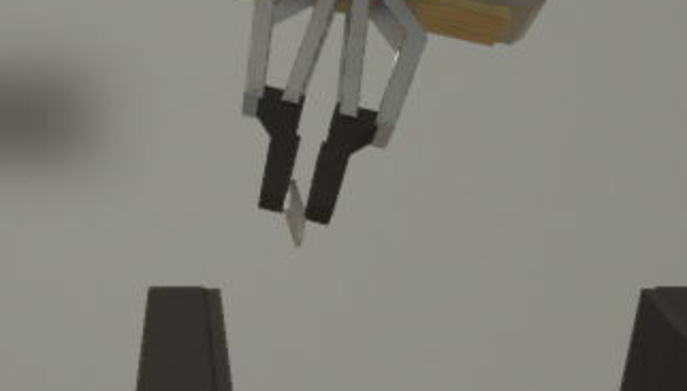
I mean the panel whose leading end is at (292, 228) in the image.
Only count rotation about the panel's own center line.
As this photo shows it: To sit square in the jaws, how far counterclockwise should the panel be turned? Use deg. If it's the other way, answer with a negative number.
-31
